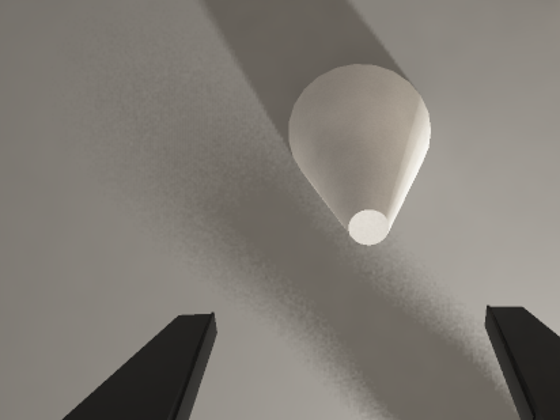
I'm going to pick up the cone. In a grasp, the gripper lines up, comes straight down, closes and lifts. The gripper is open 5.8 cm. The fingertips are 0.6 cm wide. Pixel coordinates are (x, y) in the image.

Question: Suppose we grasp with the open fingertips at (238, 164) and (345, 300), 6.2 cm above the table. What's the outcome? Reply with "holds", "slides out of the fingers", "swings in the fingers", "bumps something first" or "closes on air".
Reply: closes on air
